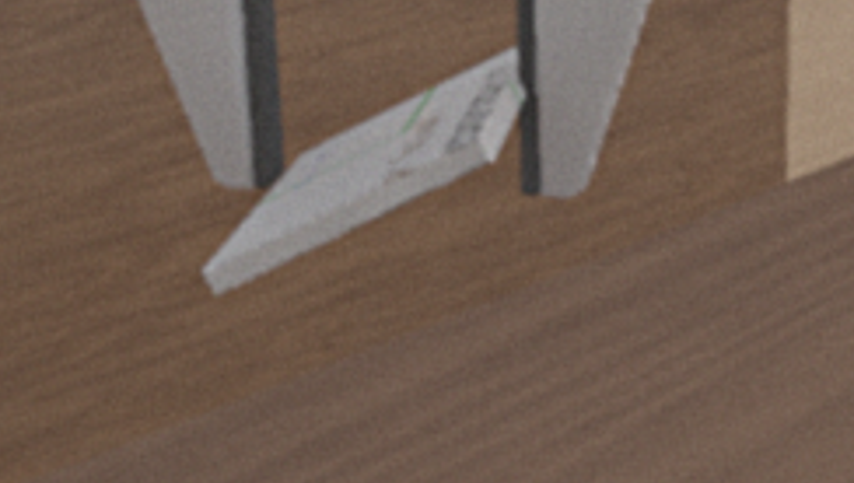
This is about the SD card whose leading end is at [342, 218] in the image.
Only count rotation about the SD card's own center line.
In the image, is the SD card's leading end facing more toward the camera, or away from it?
Toward
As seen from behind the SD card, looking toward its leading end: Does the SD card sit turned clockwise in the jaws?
Yes
